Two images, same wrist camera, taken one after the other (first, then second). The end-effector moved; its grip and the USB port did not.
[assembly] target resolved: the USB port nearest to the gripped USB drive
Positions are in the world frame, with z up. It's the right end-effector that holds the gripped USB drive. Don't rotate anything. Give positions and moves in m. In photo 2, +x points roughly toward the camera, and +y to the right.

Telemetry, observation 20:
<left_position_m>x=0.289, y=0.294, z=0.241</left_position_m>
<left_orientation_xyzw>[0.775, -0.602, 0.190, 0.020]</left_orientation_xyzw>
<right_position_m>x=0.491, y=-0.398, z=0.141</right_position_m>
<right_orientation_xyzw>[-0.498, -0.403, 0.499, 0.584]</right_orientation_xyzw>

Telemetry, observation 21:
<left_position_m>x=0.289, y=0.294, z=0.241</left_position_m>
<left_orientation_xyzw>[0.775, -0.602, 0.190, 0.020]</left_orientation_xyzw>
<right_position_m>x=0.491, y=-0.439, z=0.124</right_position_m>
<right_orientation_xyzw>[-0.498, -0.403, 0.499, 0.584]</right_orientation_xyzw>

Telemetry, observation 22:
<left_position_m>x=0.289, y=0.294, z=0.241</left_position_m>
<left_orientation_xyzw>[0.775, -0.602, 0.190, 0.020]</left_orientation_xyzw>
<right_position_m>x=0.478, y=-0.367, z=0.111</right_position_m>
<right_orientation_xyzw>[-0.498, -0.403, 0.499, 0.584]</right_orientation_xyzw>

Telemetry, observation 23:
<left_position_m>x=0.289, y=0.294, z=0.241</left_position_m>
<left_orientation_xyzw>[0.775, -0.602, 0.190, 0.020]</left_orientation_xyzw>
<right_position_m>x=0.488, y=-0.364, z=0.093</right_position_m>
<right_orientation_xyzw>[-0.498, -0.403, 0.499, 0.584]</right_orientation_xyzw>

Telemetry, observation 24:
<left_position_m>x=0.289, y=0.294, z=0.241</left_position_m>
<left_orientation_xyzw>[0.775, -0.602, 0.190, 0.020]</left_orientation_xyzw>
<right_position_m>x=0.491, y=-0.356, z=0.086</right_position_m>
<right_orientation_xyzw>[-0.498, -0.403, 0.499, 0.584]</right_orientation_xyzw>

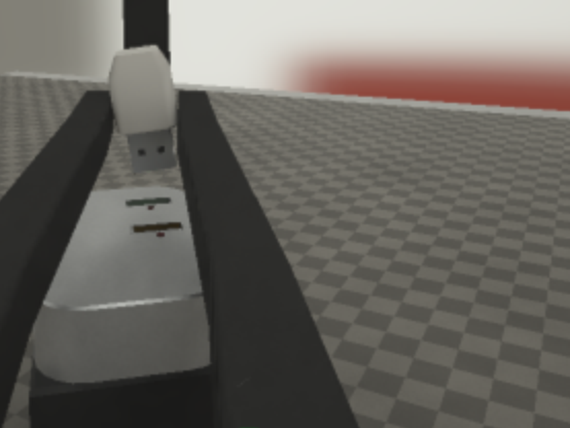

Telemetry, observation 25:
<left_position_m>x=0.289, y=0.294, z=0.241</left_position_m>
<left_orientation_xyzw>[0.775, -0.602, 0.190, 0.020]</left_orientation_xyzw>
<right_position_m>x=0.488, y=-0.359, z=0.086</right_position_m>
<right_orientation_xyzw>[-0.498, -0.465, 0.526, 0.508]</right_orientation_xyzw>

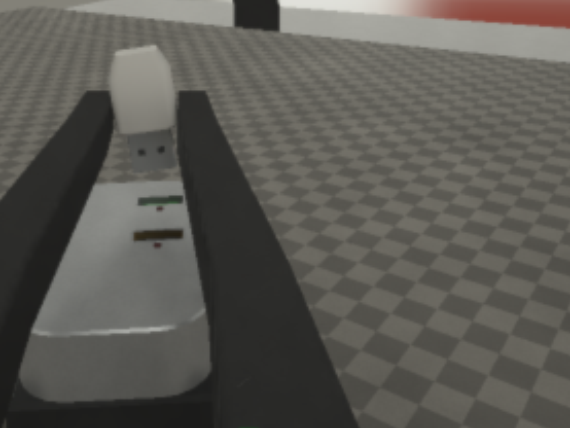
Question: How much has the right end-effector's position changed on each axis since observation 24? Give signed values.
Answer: x=-0.003, y=-0.003, z=0.000
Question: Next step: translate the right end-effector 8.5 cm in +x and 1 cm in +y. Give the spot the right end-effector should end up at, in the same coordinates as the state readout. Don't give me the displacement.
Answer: x=0.573, y=-0.349, z=0.086
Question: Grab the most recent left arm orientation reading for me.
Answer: [0.775, -0.602, 0.190, 0.020]
